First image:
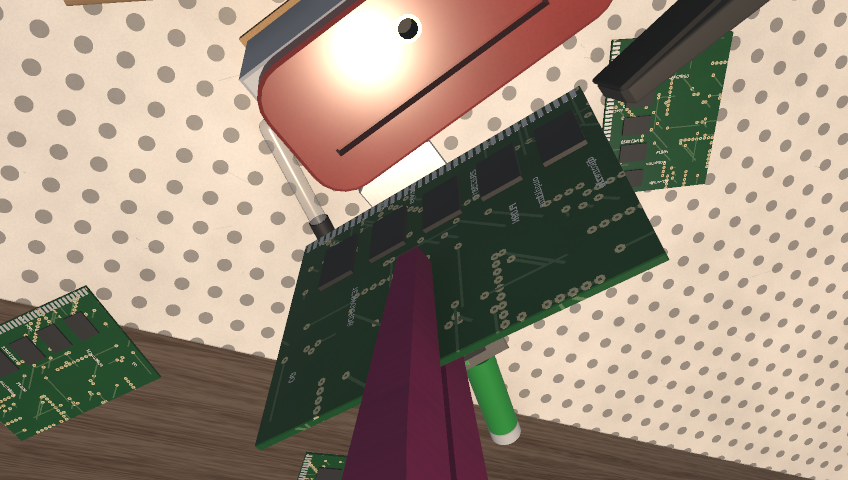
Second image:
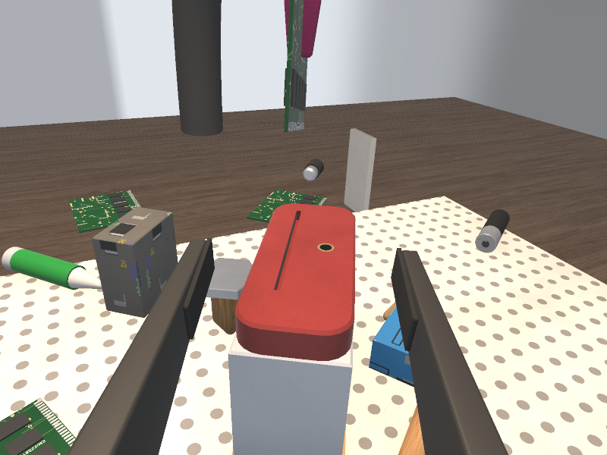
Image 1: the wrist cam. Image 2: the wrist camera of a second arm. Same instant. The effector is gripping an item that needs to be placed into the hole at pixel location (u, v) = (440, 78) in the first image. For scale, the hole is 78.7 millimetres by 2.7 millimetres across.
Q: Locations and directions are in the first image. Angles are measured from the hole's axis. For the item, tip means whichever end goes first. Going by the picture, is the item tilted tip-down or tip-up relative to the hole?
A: tip-up
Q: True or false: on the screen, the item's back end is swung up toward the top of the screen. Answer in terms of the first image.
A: False
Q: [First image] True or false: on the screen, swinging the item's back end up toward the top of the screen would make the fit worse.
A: False
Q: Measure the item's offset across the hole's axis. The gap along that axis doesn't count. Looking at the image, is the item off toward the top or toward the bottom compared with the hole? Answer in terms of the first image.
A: It's off toward the bottom of the image.
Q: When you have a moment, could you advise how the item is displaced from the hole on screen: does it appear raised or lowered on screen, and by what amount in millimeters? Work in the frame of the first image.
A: Lowered, 10.2 mm
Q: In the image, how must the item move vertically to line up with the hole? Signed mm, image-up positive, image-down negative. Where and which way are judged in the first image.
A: +10.2 mm
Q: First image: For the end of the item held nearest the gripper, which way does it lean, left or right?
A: left
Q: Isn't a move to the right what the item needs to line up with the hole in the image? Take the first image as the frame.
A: Yes
